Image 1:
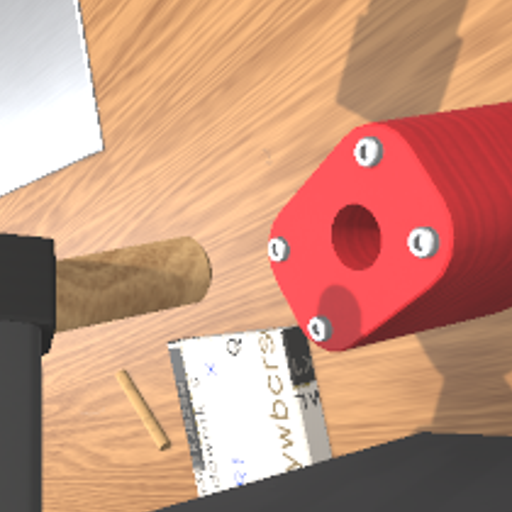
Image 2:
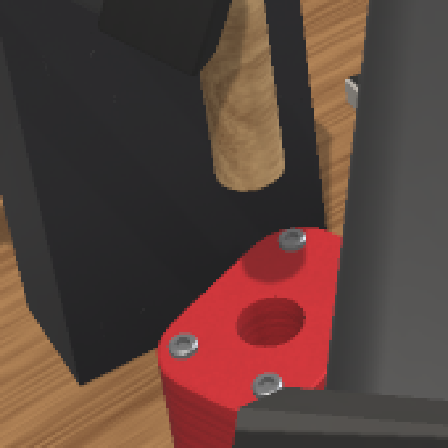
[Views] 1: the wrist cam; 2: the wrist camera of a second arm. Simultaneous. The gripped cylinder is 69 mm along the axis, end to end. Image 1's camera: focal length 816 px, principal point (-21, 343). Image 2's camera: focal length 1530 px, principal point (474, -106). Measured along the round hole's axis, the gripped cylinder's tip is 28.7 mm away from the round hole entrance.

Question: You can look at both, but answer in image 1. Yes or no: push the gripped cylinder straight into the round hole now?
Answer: Yes. It's lined up and straight, so slide it straight in.
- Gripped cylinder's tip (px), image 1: (196, 268)
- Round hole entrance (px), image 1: (355, 237)
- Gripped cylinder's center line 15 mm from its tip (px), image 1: (105, 286)
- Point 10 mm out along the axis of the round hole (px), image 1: (302, 248)
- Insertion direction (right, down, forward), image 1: [0.94, -0.20, 0.28]
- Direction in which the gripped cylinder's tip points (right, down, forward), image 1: [0.94, -0.20, 0.28]
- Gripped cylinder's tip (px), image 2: (250, 174)
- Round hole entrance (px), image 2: (270, 321)
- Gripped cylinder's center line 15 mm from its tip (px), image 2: (238, 89)
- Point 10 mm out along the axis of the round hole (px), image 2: (263, 272)
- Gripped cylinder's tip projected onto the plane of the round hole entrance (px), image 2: (271, 321)
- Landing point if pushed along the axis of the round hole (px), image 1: (354, 236)
